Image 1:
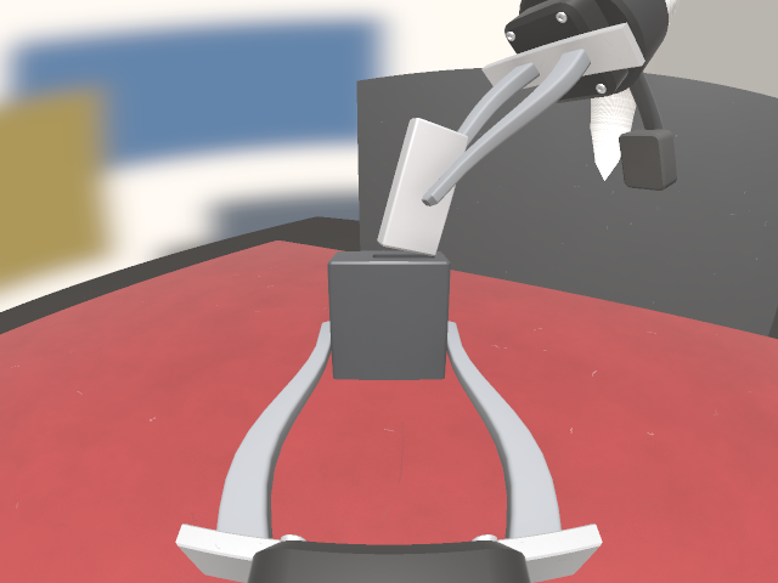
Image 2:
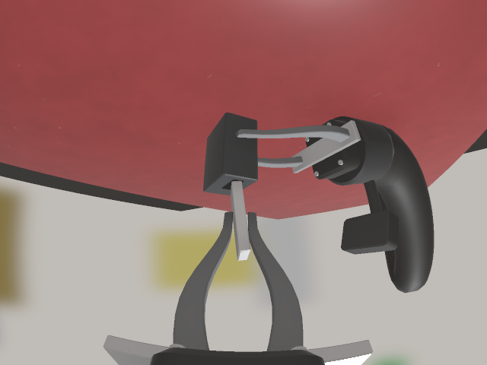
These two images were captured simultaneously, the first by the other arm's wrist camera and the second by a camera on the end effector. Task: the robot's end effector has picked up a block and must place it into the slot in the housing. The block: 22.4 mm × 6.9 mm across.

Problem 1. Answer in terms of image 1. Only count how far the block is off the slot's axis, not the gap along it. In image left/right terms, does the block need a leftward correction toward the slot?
Yes

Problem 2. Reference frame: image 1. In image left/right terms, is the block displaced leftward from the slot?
No

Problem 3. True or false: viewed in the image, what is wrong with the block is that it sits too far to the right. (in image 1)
True

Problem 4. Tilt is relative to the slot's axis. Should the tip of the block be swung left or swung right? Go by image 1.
It should be swung right.

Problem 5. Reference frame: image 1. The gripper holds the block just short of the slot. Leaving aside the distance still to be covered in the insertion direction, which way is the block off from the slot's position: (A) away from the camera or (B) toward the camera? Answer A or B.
B
